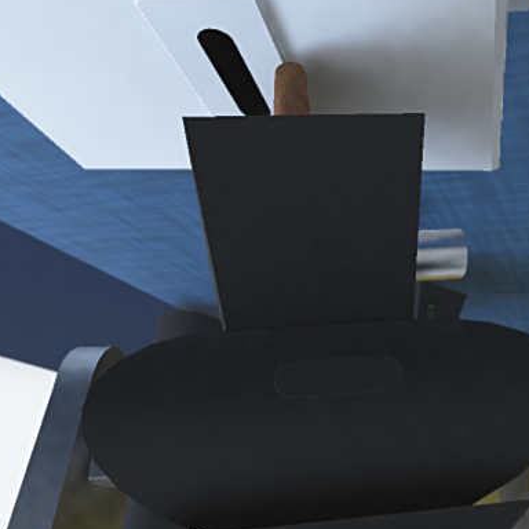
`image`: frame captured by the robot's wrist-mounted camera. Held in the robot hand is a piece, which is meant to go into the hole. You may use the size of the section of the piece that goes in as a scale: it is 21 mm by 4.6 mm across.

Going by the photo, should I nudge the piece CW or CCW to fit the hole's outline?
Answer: Nudge it 19° CCW.
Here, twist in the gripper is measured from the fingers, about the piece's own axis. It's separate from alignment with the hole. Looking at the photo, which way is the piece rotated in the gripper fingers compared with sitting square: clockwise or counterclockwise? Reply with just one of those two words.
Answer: clockwise
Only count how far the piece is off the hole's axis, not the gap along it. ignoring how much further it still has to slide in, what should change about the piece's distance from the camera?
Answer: make it closer
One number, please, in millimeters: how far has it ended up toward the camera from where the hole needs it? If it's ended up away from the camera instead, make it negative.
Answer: -2.2 mm
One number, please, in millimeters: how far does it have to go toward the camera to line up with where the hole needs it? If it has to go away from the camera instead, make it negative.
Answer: +2.2 mm
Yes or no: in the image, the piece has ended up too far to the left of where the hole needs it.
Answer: No
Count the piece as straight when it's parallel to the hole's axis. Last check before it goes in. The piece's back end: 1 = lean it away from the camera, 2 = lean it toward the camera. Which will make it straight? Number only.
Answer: 1
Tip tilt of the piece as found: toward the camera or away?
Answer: As found, the tip is tilted 5° away from the camera.
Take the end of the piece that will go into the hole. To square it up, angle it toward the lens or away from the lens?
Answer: Toward the lens
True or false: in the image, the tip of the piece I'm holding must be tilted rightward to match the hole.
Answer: True
